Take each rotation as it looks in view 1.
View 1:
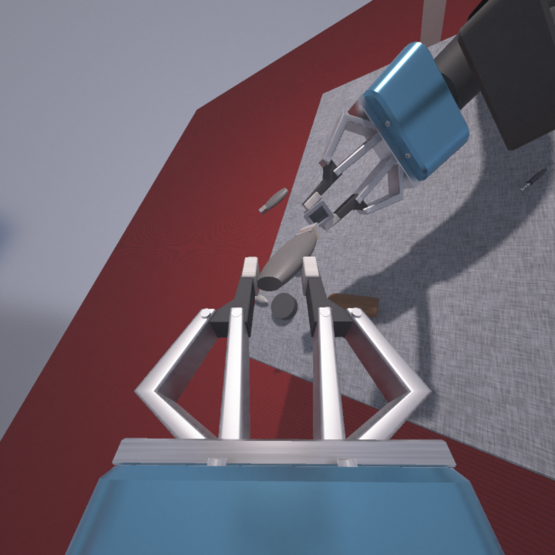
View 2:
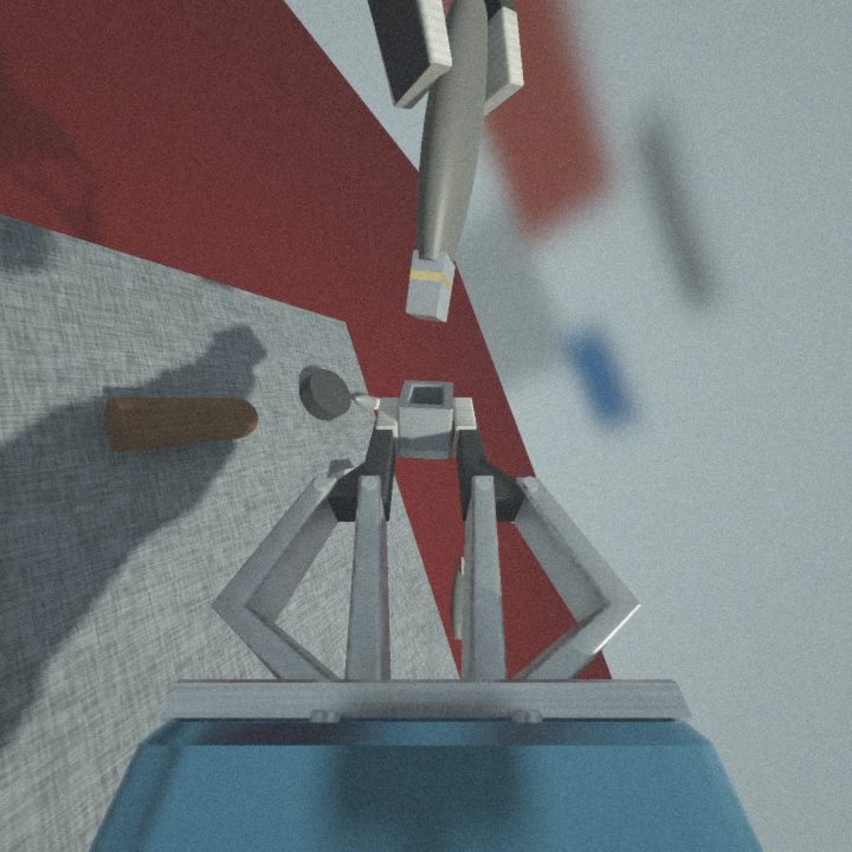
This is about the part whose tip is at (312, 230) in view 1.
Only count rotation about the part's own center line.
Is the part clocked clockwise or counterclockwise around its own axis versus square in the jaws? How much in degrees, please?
28° counterclockwise

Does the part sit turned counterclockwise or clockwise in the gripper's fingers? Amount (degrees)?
28° counterclockwise
